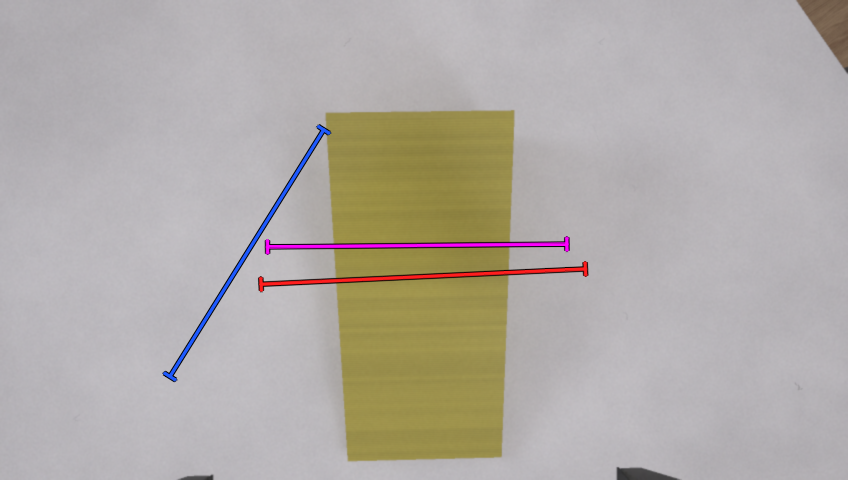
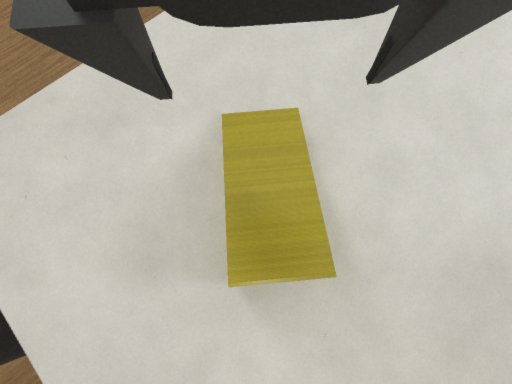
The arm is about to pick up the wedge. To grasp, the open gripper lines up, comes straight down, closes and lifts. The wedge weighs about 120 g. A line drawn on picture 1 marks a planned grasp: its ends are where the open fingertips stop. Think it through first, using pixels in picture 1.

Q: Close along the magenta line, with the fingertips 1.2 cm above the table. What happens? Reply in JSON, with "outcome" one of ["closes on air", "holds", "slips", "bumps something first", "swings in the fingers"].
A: Open fingertips: [267, 246] and [566, 244]
Way in: clear.
The fingers overlap it by 1.3 cm from their tips.
Width at the pads: 5.5 cm
Once gripped, the pads press on it head-on.
Weight: about 120 g
Center of mass: [421, 251], 0.3 cm horizontally from the middle of where it's gripped
The pads can hold that.
Answer: {"outcome": "holds"}
